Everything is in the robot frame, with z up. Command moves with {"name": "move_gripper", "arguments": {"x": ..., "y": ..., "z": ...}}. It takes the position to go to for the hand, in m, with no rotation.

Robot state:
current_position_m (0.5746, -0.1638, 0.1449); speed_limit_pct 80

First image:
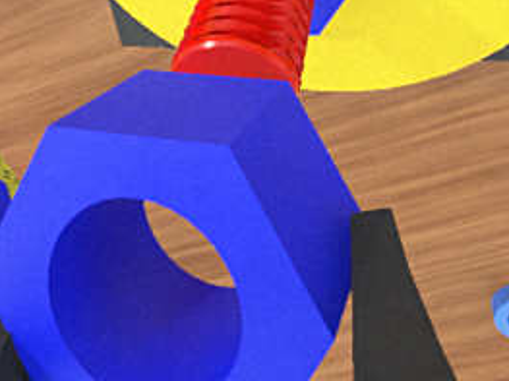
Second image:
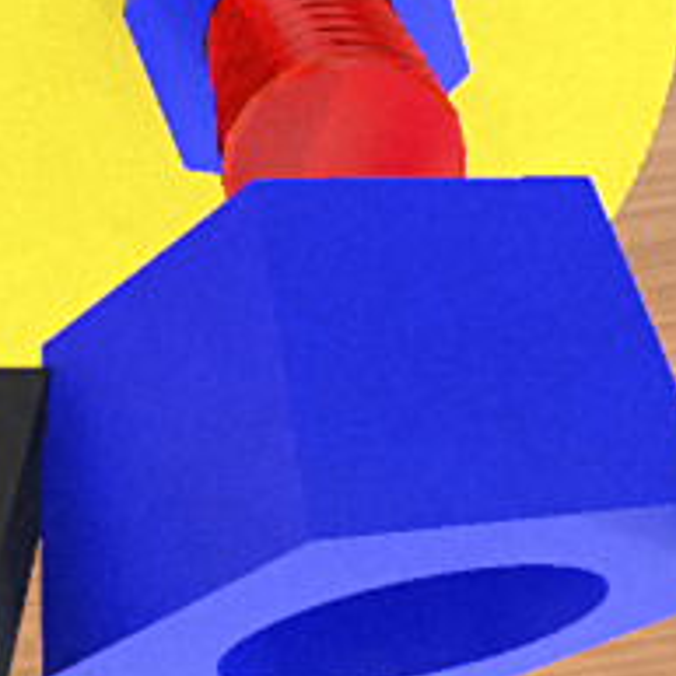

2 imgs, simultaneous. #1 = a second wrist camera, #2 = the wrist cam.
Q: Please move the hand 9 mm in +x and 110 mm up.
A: {"name": "move_gripper", "arguments": {"x": 0.5836, "y": -0.1638, "z": 0.2549}}
